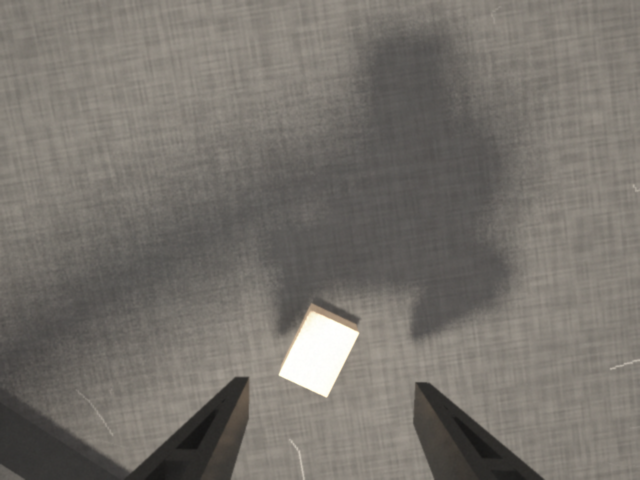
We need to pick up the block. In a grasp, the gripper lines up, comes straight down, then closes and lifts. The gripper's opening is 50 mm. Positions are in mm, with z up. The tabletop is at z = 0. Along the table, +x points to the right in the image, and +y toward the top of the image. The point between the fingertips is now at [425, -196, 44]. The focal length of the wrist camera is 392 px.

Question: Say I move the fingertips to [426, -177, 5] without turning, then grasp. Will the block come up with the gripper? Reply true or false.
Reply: false

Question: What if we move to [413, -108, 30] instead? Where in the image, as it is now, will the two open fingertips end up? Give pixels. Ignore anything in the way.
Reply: [214, 110] and [371, 115]

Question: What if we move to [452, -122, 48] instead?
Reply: [338, 146] and [518, 153]
